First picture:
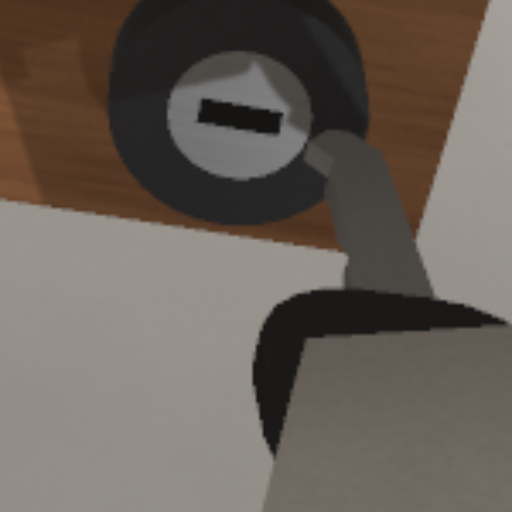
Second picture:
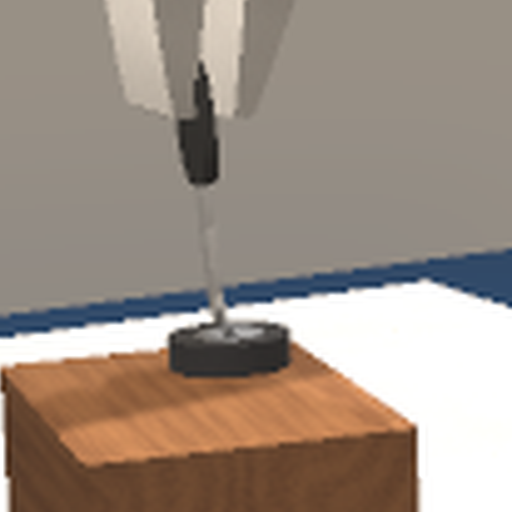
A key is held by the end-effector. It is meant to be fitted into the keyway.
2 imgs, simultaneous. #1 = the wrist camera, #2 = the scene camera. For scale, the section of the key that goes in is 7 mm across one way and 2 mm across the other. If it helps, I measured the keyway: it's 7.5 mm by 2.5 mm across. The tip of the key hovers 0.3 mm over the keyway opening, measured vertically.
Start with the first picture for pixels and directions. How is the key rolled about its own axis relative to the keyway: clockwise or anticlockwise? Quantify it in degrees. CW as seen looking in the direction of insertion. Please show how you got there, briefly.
Across its tip, its midline runs from [326, 138] to [348, 142]
Matched to the keyway, that would run from [326, 138] to [348, 141]
So it's rolled about 2° clockwise
So: 2° clockwise
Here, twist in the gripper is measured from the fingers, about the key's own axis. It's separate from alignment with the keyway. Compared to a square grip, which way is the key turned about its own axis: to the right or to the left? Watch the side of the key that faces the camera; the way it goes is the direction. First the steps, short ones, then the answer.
Across its tip, its midline runs from [326, 138] to [348, 142]
Square in the fingers, that would run from [326, 142] to [348, 137]
So it's rolled about 23° to the right
So: Right
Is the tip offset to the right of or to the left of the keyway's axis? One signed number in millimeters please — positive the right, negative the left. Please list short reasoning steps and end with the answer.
Tip at [337, 140], keyway at [240, 117]
Gap along the axis ≈ 0.3 mm
Pushed straight in, it lands at [337, 138]
Its miss has a component of 95.1 px to the right
Scale that way ≈ 10.91 px/mm
Offset = 95.1 / 10.91 = 8.7 mm
So: 8.7
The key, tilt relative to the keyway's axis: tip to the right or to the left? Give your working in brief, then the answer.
Tip at [337, 140]
30 mm back along its center line: [400, 331]
If it were straight, that would be at [364, 342]
The difference has a component of 36.7 px to the right
At about 12.83 px/mm, that's 36.7 / 12.83 = 2.9 mm
Its back end leans asin(2.9 / 30) = 6° that way, so its tip points to the left
So: Left
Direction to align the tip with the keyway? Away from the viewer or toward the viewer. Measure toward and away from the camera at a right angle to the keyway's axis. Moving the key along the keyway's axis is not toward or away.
Toward
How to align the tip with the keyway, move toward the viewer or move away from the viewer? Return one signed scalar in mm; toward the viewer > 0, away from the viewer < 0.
2.9
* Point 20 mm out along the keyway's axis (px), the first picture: [245, 243]
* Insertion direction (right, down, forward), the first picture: [-0.11, -0.68, 0.73]
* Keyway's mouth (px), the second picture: [228, 333]
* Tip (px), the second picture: [219, 322]
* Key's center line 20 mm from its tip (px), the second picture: [207, 220]
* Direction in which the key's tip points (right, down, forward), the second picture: [0.12, 0.99, -0.02]
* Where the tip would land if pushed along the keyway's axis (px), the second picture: [219, 324]
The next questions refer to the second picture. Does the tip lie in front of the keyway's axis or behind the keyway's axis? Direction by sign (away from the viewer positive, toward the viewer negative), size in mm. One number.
9.0
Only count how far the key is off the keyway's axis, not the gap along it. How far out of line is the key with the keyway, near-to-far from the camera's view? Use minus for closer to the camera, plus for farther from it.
+9.0 mm
